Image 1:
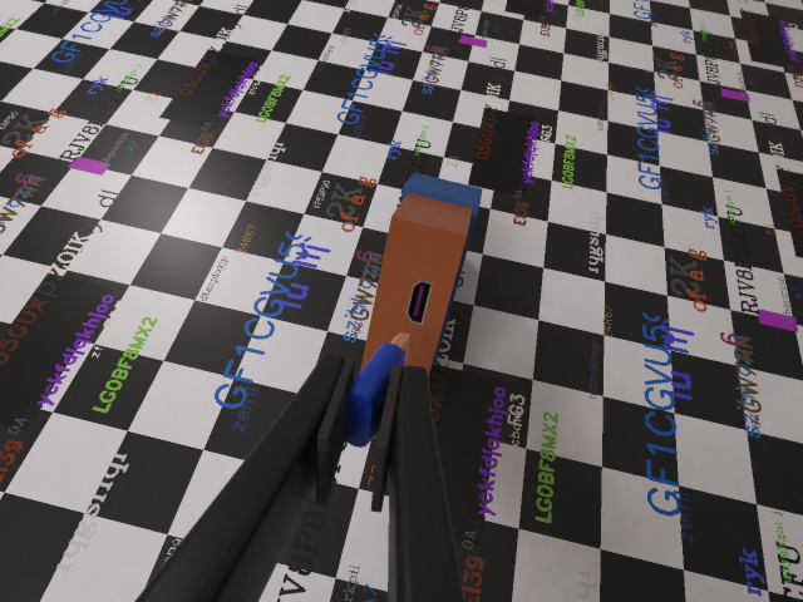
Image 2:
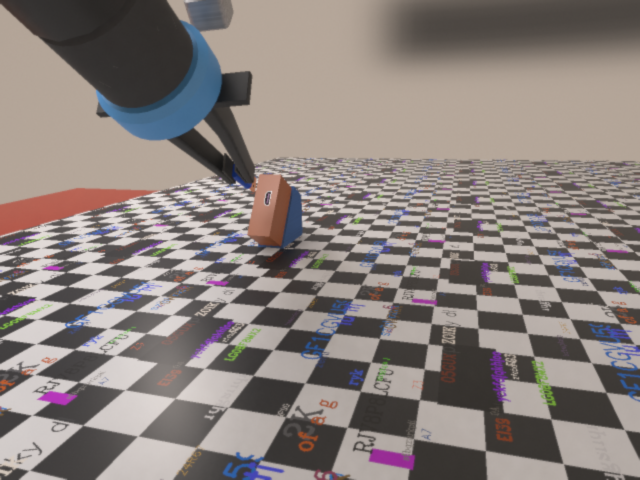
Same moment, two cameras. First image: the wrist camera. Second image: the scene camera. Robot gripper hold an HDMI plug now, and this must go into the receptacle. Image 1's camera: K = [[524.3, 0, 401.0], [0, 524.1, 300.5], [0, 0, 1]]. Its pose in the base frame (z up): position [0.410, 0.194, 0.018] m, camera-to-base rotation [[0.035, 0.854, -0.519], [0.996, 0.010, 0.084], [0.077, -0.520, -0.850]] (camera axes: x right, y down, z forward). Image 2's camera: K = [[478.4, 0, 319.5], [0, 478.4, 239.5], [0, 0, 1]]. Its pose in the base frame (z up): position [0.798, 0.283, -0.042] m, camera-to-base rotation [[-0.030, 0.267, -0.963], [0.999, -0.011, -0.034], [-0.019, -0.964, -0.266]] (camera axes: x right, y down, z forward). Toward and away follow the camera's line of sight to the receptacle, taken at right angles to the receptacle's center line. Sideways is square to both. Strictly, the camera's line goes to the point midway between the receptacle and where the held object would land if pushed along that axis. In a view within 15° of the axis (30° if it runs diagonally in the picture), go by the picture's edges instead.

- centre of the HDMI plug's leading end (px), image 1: (400, 354)
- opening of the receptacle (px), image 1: (418, 302)
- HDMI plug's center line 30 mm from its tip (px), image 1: (361, 415)
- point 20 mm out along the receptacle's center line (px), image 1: (409, 329)
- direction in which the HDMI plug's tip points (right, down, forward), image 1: [0.29, -0.36, 0.89]
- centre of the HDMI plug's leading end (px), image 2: (254, 185)
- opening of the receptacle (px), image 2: (267, 198)
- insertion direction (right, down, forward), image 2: [0.27, 0.30, 0.91]
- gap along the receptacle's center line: 34 mm
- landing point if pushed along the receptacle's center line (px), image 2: (267, 198)
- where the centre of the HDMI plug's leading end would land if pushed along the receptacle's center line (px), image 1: (417, 304)
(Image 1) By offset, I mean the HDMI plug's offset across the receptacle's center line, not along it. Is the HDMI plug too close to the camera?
No.
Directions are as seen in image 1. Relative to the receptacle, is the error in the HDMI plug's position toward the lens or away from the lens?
Away from the lens
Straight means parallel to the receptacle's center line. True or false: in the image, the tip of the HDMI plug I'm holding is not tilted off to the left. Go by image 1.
True
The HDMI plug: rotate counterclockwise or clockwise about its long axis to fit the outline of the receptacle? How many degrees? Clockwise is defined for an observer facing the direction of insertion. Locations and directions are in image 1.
clockwise, 7°
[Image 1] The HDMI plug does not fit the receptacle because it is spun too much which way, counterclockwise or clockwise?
counterclockwise
